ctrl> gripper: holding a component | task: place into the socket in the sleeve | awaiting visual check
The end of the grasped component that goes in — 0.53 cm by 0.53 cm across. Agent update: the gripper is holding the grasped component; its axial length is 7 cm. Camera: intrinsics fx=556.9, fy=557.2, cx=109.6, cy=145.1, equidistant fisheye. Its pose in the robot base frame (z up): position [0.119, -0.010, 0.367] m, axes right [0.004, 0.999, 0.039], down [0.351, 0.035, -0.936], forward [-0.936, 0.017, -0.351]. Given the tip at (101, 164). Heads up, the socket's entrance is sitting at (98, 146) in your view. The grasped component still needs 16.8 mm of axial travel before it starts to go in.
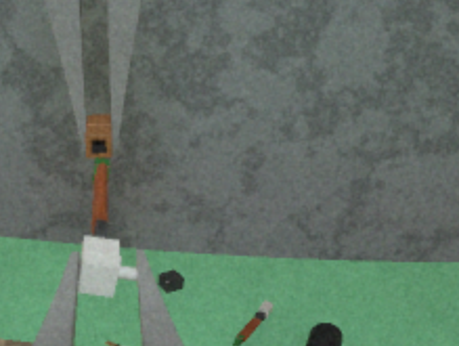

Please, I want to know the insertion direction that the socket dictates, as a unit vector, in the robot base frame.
[-1.00, 0.00, 0.05]

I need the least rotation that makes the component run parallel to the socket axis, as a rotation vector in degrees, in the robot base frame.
[0, 0, 0]

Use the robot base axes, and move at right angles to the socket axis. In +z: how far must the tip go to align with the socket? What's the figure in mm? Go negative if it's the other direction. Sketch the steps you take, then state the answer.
Move right ≈ -1.2 mm, along [0.00, 1.00, 0.00]
Move away from the camera ≈ 0.2 mm, along [-0.05, 0.00, -1.00]
z: -1.2 × 0.0 + 0.2 × -1.0 = -0.2 mm
=> -0.2

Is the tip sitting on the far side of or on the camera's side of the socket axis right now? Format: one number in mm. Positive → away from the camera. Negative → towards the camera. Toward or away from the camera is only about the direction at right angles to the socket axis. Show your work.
Tip at (101, 164), socket at (98, 146)
Gap along the axis ≈ 16.8 mm
Pushed straight in, it lands at (101, 146)
Its miss has a component of 0.4 px towards the camera
Scale that way ≈ 2.32 px/mm
Offset = 0.4 / 2.32 = 0.2 mm
=> -0.2
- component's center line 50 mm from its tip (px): (99, 239)
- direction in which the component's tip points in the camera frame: [0.00, -0.40, 0.92]
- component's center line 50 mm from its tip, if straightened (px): (99, 239)
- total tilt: 0°
